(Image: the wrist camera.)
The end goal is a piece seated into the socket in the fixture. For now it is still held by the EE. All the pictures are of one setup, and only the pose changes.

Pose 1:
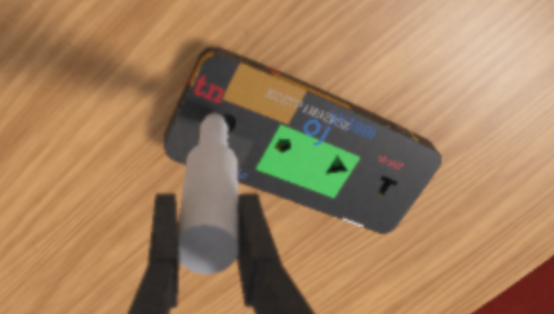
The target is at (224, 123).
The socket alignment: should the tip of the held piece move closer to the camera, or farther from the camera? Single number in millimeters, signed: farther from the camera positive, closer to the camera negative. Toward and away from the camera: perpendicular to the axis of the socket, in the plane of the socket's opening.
3.3

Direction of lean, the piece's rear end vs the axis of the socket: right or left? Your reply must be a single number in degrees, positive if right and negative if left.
-6
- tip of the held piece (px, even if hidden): (214, 122)
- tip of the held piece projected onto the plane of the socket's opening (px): (213, 118)

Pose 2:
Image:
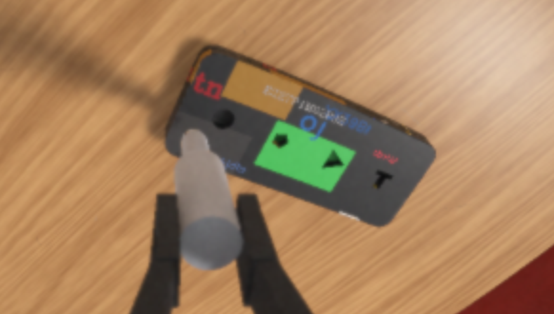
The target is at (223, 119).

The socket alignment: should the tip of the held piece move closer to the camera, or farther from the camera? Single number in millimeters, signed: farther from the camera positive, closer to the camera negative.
-0.5

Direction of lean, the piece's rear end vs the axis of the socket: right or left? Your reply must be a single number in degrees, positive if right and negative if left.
1
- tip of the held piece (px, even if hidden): (193, 138)
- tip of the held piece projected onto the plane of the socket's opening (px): (191, 125)

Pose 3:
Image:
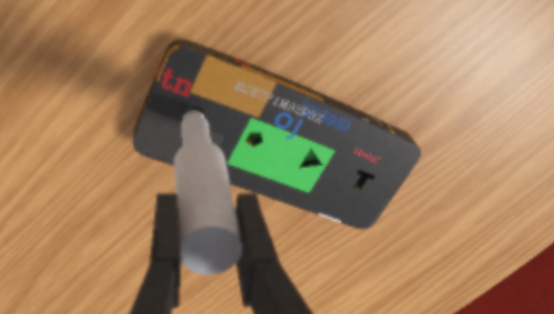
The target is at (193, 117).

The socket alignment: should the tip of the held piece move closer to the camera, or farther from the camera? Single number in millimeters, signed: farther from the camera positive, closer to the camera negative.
0.0

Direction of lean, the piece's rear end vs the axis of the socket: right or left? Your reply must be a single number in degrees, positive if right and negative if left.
0
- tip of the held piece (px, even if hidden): (193, 119)
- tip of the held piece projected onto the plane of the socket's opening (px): (193, 117)
